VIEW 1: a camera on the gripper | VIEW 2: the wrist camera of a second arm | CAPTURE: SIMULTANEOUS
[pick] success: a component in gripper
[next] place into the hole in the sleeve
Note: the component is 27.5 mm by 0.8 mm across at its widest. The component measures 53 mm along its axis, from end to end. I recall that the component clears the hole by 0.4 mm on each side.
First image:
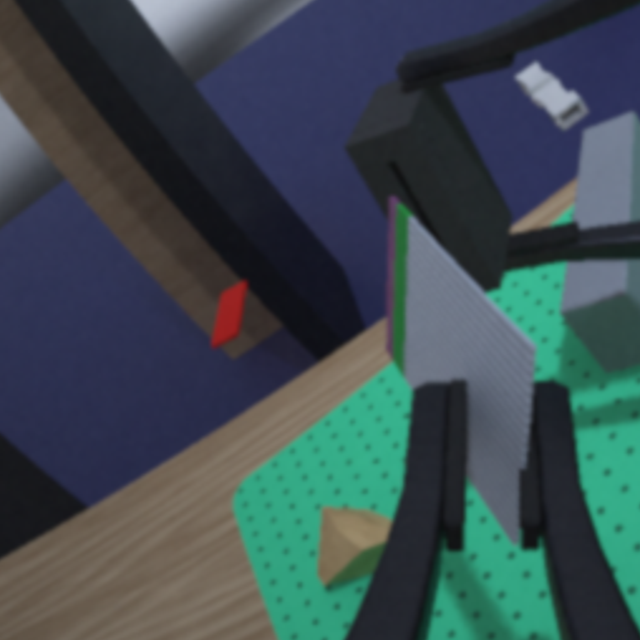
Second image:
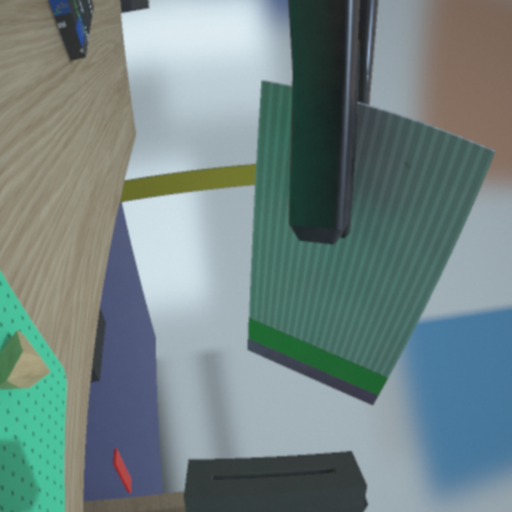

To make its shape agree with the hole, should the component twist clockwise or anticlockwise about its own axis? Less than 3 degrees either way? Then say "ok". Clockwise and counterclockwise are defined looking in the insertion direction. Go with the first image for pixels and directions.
anticlockwise
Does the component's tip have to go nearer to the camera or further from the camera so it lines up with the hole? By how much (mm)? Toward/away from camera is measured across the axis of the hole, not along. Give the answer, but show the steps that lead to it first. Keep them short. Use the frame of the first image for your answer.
The first image: leading end at (389, 275), hole at (424, 221)
The second image: leading end at (309, 376), hole at (274, 474)
Let g be the gap along the axis, d the offset away from the first image's camera, and s the offset to the right in the first image
s ≈ -2.8 mm
In the first image it looks 10.3 mm out along the axis: 0.6 g + 0.8 d + 0.01 s = 10.3
In the second image it looks 6.9 mm across the axis (right is positive): -0.8 d - 0.59 s = 6.9
Solving: g = 26.0 mm, d = -6.6 mm
=> further, 6.6 mm
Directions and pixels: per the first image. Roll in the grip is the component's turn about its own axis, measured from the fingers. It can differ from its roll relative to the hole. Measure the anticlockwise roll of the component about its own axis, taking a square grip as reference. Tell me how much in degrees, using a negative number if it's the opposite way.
-4
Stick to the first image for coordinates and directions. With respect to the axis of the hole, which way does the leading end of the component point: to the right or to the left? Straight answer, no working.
left
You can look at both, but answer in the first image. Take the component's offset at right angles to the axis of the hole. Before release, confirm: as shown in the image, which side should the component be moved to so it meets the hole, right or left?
Right
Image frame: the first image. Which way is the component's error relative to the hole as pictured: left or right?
Left
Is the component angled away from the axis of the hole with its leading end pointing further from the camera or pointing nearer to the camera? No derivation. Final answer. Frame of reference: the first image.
further
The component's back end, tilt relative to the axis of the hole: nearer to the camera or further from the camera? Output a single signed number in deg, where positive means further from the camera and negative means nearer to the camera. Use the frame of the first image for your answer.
-24
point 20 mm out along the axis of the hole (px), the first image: (403, 286)
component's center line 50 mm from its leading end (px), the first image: (513, 440)
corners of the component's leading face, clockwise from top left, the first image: (389, 198), (394, 198), (390, 347), (386, 347)
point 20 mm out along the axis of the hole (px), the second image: (274, 398)
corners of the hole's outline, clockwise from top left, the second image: (212, 474), (333, 467), (334, 471), (212, 478)
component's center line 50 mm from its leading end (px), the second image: (369, 132)
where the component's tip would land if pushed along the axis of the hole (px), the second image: (304, 478)
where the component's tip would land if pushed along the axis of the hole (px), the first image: (419, 191)
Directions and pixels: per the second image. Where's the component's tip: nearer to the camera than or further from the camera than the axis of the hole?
nearer
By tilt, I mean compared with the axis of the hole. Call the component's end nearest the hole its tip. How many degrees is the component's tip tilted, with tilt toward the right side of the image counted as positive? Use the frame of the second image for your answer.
-5°
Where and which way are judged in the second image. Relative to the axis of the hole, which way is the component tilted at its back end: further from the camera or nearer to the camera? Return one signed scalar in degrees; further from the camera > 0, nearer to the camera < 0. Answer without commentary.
-32
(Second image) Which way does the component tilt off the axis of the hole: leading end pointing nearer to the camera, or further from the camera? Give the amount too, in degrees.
further, 32 degrees
